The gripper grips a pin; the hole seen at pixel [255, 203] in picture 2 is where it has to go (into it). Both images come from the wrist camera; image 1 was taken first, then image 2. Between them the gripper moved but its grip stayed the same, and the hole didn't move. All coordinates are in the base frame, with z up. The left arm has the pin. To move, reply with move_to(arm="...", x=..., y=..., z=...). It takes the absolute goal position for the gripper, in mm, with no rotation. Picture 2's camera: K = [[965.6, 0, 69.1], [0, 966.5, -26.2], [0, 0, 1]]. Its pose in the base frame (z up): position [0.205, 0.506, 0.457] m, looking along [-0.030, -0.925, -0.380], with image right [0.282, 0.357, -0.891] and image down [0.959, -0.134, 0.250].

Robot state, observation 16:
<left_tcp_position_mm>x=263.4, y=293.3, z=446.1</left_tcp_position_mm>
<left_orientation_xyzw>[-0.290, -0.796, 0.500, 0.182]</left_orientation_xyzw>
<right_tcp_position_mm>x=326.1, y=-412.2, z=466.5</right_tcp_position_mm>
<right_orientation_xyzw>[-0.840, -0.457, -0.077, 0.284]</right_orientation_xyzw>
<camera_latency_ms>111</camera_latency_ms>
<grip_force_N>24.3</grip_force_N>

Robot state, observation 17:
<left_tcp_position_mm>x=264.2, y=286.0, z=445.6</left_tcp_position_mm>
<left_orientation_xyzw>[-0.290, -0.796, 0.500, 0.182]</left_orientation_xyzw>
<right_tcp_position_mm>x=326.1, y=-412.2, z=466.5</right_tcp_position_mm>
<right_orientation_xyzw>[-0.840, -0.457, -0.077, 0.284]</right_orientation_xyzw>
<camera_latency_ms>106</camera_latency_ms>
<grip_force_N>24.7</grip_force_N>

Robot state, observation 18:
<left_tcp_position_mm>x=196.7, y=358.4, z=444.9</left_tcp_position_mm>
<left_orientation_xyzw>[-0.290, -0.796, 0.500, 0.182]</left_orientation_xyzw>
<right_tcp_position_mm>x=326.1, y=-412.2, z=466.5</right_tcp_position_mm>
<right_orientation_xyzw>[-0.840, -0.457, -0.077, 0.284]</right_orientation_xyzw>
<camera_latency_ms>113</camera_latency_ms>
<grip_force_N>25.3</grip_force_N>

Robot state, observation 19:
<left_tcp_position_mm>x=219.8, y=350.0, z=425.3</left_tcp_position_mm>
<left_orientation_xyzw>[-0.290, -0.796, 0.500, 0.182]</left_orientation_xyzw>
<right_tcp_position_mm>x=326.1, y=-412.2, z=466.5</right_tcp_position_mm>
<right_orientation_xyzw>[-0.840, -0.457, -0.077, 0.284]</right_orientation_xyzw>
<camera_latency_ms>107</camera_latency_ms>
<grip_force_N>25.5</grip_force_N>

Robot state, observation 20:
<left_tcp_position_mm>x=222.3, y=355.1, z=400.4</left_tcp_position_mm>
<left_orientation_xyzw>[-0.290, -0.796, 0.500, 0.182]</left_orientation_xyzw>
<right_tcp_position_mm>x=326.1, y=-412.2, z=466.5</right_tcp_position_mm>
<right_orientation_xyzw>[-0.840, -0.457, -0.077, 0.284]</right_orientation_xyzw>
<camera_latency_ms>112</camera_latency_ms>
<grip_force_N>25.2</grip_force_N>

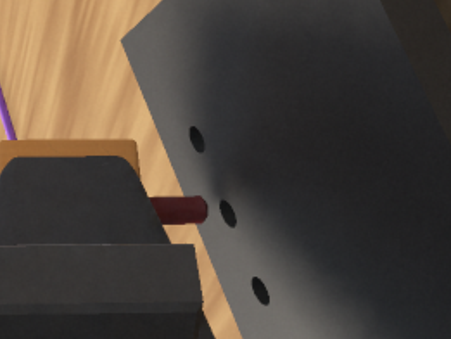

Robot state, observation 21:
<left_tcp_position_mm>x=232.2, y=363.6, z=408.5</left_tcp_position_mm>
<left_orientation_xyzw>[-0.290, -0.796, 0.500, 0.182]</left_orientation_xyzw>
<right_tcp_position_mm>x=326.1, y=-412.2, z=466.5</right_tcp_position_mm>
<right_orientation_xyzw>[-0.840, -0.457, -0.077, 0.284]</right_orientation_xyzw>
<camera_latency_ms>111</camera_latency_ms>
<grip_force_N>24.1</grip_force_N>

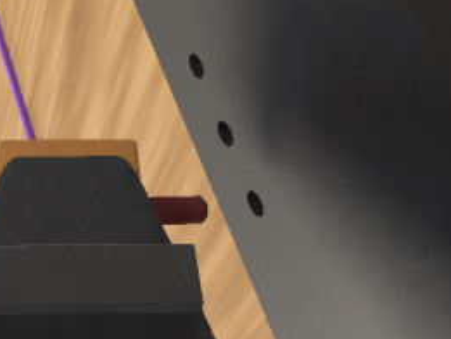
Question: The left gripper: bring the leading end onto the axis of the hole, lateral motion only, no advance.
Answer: move_to(arm="left", x=235.0, y=361.3, z=408.5)
